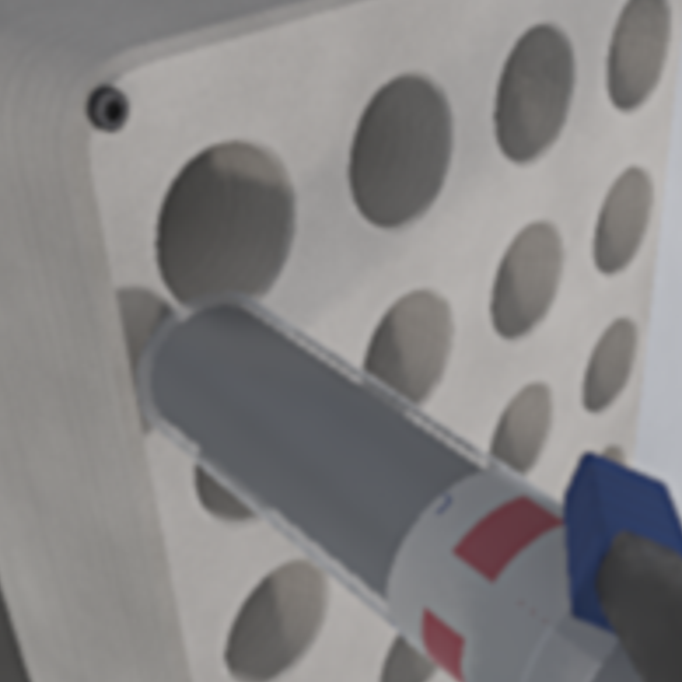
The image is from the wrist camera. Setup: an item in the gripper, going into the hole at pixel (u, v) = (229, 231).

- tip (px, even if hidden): (207, 364)
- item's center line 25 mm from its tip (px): (305, 438)
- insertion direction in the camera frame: [-0.82, -0.37, 0.43]
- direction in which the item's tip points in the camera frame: [-0.70, -0.46, 0.55]
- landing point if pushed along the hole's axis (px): (182, 353)
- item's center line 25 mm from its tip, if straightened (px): (332, 422)
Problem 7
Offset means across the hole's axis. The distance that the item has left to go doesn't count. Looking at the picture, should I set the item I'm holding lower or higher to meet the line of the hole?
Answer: higher
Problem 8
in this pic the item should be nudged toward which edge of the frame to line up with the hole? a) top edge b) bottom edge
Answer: a
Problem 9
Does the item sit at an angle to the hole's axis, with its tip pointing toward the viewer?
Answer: no
